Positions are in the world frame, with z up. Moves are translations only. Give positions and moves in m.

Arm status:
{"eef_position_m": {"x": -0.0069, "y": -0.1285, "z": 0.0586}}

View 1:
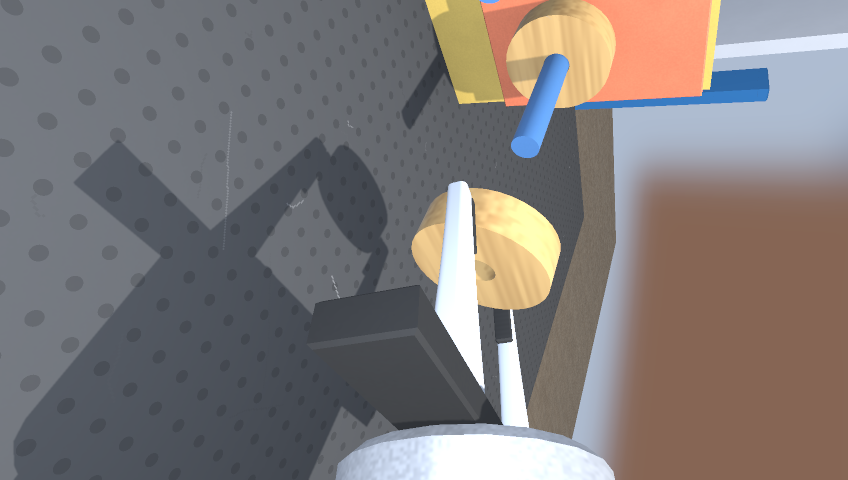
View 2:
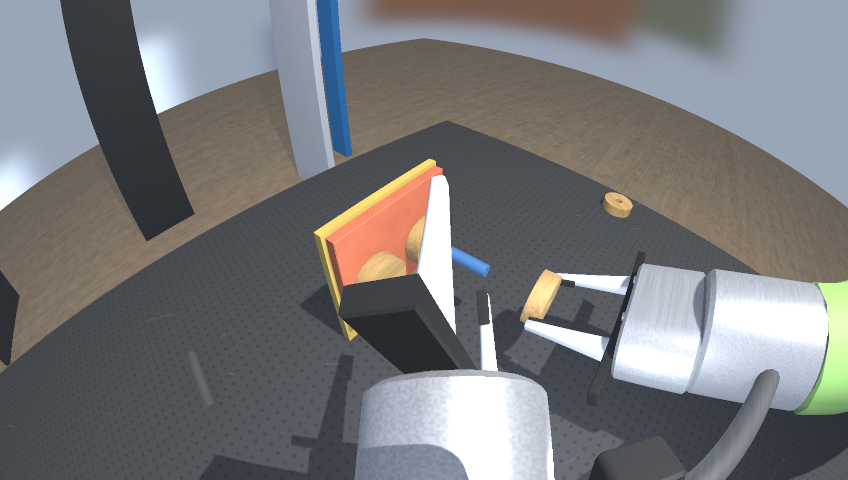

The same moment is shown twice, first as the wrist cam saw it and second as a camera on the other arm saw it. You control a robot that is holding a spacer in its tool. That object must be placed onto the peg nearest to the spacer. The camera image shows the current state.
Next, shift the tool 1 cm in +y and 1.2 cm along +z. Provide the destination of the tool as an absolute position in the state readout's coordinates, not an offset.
{"x": -0.0069, "y": -0.1185, "z": 0.0706}
